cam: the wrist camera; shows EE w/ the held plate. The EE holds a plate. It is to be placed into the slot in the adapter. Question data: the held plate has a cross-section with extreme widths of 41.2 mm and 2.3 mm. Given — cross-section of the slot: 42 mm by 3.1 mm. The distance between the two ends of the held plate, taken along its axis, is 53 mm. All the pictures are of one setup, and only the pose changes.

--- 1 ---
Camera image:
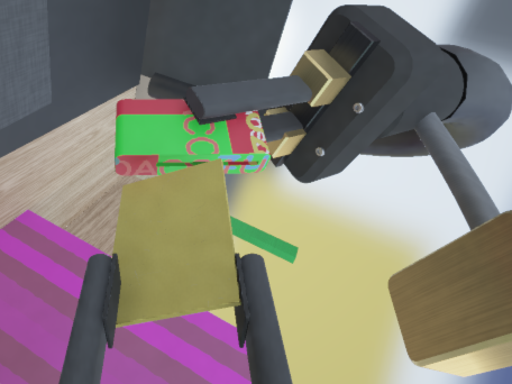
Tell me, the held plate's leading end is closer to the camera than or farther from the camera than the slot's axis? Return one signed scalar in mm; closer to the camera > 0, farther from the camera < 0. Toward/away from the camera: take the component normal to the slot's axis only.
2.3
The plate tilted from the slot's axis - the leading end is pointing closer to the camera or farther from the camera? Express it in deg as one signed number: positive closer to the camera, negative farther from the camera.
-12
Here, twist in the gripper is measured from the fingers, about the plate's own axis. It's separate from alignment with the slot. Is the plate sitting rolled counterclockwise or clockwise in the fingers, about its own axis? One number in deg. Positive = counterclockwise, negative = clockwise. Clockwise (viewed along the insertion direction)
22
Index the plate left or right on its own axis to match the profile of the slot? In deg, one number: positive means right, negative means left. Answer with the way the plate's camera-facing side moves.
27
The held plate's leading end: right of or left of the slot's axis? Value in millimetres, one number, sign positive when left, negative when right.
15.0
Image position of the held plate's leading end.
[171, 173]
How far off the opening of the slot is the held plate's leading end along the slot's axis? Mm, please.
4.0 mm

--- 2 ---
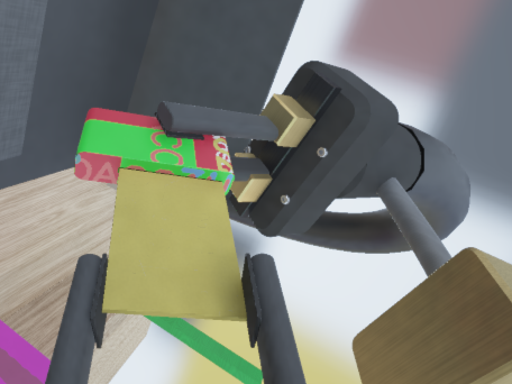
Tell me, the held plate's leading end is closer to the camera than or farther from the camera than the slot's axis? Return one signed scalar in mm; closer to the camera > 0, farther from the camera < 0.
0.1
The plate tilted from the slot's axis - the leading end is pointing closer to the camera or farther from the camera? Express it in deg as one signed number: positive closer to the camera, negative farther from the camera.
0
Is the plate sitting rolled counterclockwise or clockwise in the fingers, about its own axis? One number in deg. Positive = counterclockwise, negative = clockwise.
-13
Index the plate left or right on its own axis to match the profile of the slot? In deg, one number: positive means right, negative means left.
0
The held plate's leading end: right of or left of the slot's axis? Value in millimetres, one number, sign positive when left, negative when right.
-0.2
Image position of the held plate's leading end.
[171, 177]
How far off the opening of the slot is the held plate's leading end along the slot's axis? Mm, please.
0.2 mm
